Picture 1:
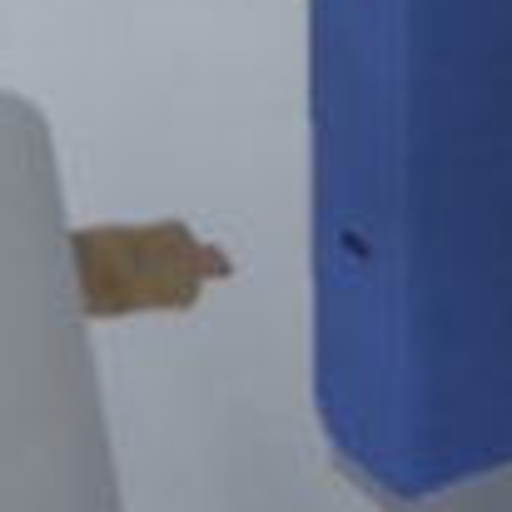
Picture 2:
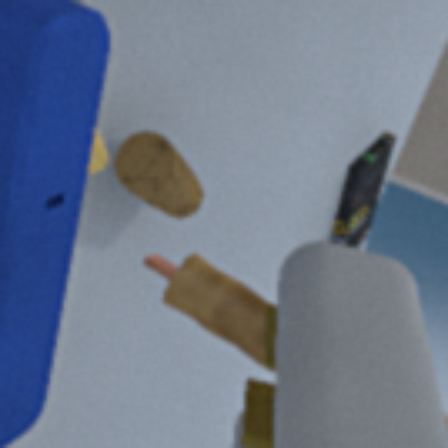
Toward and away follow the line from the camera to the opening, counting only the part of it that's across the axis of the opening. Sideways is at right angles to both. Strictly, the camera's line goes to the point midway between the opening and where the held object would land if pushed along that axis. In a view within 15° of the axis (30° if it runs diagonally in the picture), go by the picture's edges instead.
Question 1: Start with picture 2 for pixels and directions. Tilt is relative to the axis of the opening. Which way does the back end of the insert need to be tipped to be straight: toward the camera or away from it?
The back end needs to be tipped toward the camera.
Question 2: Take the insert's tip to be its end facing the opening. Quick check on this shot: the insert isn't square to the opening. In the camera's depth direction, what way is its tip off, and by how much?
Toward the camera, 5°
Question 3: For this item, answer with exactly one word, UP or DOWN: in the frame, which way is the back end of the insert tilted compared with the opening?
DOWN
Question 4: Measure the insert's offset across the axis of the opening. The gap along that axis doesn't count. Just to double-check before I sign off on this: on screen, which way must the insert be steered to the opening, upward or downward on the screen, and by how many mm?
Upward, 1.7 mm
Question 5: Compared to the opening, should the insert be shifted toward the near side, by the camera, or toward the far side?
Toward the near side, 1.4 mm.
